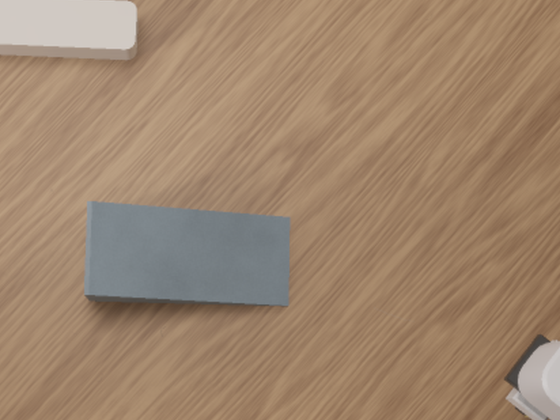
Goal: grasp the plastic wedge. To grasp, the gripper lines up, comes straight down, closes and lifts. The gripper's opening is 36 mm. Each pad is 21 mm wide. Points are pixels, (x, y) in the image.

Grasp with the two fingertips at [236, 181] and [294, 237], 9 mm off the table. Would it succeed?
No.
